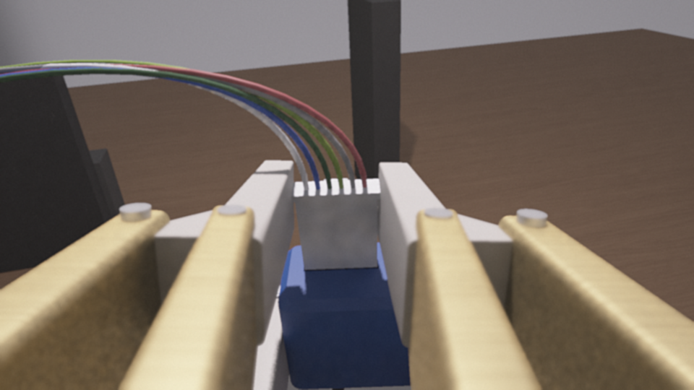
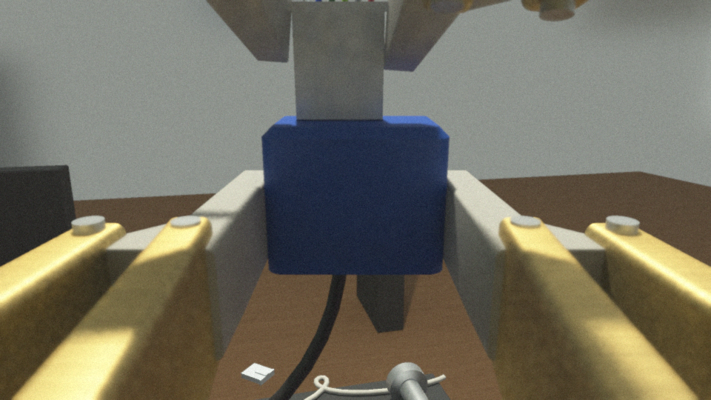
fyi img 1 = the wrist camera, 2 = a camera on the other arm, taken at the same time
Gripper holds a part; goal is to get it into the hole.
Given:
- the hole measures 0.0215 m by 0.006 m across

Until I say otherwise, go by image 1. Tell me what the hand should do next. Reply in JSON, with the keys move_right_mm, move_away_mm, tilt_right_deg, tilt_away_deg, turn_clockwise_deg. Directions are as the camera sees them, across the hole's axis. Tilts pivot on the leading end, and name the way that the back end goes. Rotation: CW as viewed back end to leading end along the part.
{"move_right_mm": 0.0, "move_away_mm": -0.1, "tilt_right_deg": 0, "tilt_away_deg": 5, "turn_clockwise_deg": 0}
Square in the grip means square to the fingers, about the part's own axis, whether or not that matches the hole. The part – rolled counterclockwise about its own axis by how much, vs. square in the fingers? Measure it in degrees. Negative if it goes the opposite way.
0
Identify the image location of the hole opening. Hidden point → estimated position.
(340, 263)
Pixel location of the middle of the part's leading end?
(340, 262)
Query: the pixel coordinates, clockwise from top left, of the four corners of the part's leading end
(305, 256), (376, 254), (377, 267), (304, 270)
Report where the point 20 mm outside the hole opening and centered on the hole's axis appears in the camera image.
(337, 205)
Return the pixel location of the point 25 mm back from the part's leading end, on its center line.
(336, 193)
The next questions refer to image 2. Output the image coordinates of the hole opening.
(339, 119)
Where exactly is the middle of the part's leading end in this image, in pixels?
(339, 118)
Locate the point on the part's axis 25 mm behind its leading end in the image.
(338, 10)
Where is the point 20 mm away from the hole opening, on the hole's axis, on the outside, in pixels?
(339, 34)
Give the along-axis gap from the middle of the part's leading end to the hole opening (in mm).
0.3 mm
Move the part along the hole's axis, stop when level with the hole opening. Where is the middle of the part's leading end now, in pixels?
(339, 119)
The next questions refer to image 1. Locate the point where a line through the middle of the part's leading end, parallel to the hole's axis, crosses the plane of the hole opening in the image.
(340, 263)
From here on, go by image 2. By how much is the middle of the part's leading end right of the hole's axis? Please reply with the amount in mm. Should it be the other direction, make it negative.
0.0
